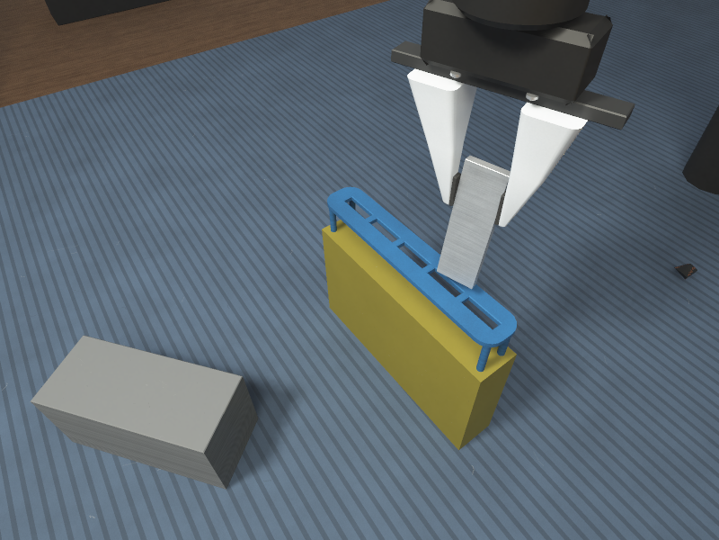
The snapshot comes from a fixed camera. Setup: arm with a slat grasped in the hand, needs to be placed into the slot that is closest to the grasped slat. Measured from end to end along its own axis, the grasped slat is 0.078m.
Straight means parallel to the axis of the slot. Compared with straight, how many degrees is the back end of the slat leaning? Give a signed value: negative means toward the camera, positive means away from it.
+5°

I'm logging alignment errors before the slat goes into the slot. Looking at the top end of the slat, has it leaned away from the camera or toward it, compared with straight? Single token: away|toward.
away

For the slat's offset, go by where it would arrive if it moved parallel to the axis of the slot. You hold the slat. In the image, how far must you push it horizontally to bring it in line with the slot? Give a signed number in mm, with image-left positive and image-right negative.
+6.0 mm

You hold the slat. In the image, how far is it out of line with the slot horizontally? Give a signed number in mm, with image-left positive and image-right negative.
-6.0 mm

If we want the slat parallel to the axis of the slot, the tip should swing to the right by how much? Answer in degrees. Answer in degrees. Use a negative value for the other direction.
4

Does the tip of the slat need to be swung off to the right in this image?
Yes.

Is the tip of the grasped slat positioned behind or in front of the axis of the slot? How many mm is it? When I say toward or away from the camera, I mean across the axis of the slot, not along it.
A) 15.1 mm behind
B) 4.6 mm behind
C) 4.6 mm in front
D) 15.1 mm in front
C

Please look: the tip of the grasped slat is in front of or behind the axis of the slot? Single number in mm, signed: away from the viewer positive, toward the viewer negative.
-4.6

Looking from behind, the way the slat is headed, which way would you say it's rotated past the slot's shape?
Counterclockwise.

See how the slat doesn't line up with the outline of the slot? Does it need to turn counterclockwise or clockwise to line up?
clockwise

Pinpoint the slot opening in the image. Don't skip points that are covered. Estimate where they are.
[445, 281]

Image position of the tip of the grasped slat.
[455, 277]

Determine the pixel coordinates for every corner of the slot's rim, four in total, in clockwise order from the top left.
[427, 272], [435, 267], [463, 291], [455, 296]

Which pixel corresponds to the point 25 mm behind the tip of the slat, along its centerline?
[465, 246]

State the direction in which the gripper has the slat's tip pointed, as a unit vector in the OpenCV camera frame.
[-0.08, 0.73, 0.68]

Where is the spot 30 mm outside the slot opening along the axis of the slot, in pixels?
[450, 247]

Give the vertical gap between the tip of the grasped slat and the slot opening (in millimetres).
10.2

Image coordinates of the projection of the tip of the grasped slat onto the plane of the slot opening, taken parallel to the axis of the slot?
[453, 288]

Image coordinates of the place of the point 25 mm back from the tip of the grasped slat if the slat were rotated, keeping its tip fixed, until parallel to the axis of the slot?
[461, 248]
